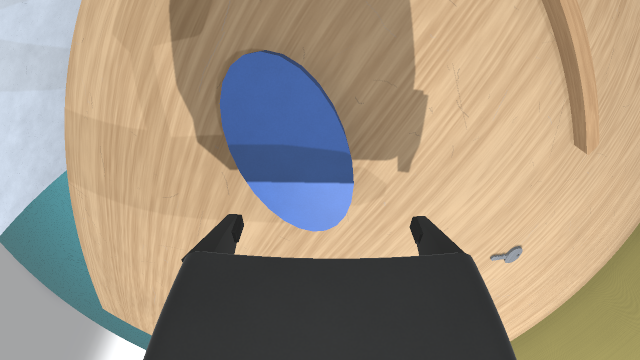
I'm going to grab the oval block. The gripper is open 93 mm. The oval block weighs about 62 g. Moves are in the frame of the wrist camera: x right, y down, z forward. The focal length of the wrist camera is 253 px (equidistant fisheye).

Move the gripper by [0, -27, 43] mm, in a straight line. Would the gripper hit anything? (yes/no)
yes

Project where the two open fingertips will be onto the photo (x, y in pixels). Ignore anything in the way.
[261, 172] and [391, 174]

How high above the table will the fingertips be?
-21 mm

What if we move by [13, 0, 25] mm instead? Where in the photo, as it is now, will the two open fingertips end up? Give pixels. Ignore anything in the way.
[274, 214] and [415, 214]

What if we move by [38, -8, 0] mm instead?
[312, 205] and [467, 205]

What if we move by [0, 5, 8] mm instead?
[247, 226] and [405, 228]

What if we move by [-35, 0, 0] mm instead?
[187, 217] and [348, 223]
